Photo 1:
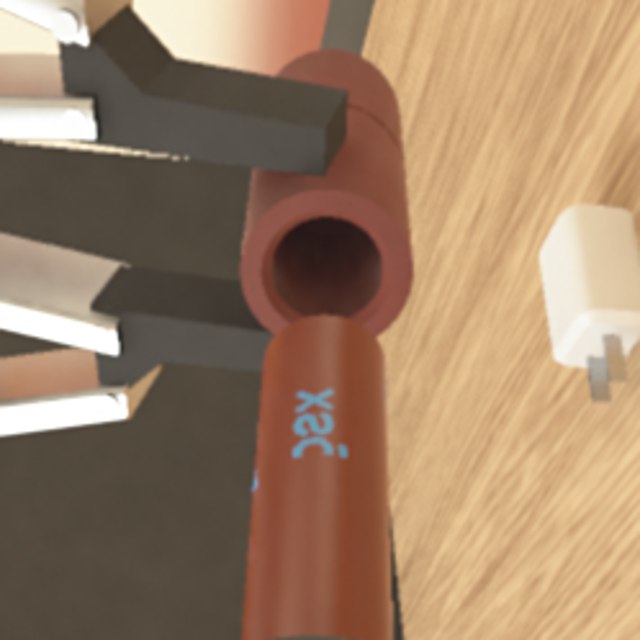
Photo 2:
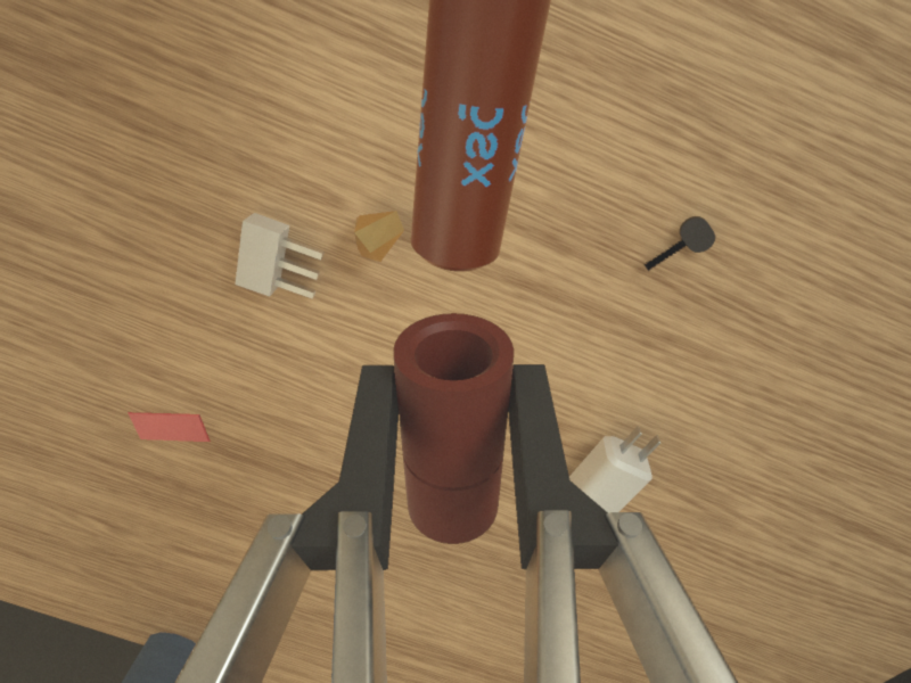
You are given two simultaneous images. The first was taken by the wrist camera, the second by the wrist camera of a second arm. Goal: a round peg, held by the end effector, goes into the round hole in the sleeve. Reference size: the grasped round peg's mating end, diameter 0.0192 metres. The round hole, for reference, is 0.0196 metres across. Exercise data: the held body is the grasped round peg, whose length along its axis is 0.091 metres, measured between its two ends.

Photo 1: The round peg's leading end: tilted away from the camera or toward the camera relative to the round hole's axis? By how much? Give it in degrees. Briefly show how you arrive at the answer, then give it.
Leading end at (325, 358)
50 mm back along its center line: (318, 599)
If it were straight, that would be at (321, 567)
The difference has a component of 34.2 px away from the camera
At about 5.77 px/mm, that's 34.2 / 5.77 = 5.9 mm
Its rear end leans asin(5.9 / 50) = 7° that way, so its leading end points toward the camera
Answer: Toward, 7°
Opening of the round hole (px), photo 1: (327, 274)
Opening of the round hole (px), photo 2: (453, 348)
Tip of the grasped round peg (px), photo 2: (454, 252)
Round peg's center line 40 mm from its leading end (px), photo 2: (483, 42)
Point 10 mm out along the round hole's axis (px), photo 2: (453, 316)
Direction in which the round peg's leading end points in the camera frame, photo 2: [-0.12, 0.76, 0.64]
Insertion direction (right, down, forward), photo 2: [0.00, 0.76, 0.65]
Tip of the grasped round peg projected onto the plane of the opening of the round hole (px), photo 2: (453, 348)
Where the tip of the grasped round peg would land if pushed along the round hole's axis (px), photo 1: (327, 275)
